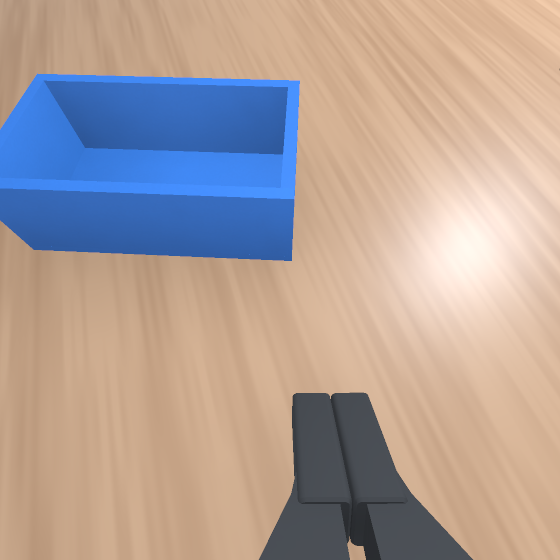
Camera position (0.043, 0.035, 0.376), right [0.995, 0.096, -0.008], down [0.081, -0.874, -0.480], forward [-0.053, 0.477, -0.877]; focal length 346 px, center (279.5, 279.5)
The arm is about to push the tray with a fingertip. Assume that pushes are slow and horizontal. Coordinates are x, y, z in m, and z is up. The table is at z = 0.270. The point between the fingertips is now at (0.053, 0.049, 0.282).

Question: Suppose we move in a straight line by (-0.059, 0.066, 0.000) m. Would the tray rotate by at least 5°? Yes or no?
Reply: No
